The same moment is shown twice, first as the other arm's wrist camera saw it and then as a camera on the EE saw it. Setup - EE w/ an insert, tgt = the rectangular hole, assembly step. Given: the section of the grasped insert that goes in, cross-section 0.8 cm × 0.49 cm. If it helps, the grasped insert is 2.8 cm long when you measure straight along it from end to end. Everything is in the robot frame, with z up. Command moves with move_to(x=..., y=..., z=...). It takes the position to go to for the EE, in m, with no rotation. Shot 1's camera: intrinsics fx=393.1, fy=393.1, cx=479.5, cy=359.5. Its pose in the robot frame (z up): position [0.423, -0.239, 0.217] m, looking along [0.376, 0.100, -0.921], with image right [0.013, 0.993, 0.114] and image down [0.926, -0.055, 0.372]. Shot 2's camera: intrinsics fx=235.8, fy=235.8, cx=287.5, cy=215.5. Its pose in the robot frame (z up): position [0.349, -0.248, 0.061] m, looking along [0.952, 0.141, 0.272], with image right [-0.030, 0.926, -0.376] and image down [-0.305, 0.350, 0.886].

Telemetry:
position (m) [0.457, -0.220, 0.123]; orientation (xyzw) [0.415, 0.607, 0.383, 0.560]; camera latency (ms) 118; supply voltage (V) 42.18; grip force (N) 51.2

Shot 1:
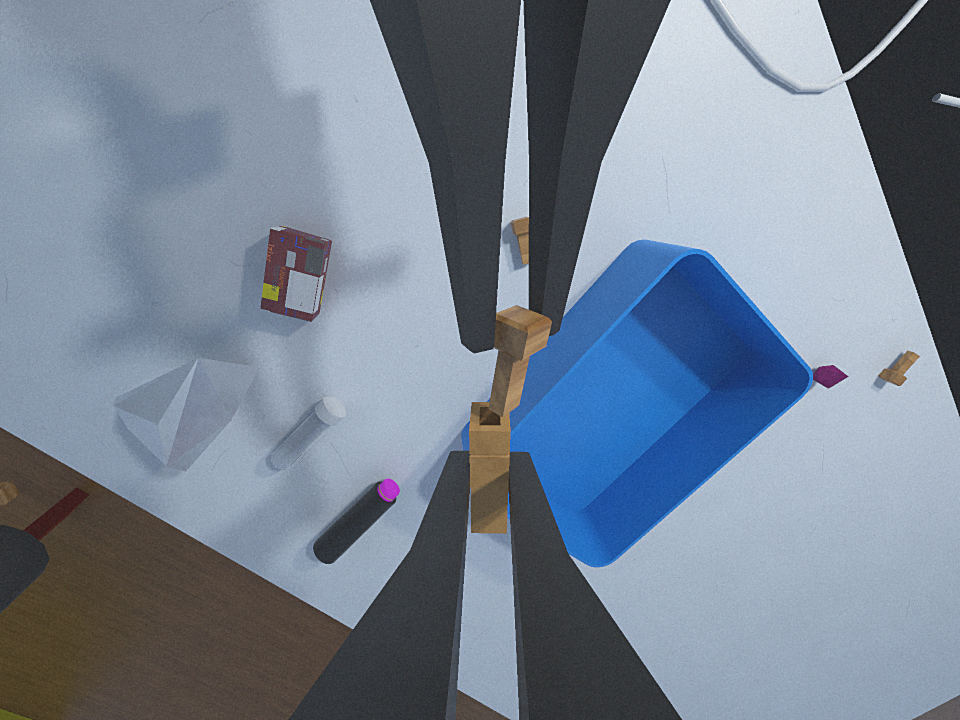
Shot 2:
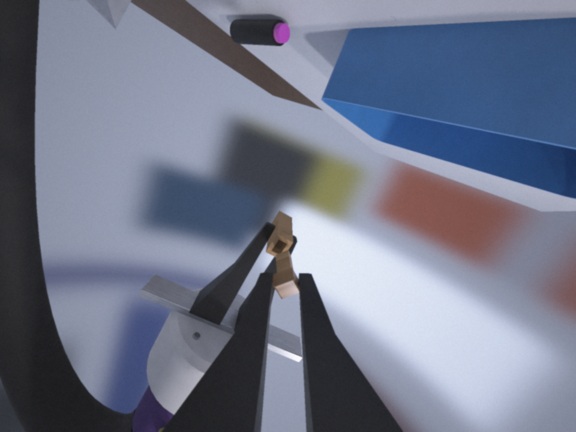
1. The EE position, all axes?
[0.457, -0.220, 0.123]
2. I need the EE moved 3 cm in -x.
move_to(x=0.427, y=-0.220, z=0.123)
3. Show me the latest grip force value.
51.2 N
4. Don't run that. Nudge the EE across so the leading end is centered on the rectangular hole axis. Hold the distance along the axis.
move_to(x=0.457, y=-0.224, z=0.121)
